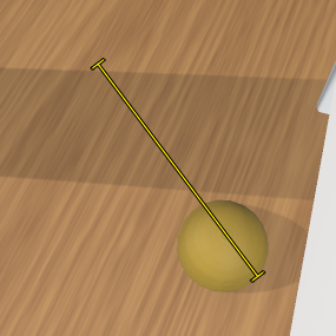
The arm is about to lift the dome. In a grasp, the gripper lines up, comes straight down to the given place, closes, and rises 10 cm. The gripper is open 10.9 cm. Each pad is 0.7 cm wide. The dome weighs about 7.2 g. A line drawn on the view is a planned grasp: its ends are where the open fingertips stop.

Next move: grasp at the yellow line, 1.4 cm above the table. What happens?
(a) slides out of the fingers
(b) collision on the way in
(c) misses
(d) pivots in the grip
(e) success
a
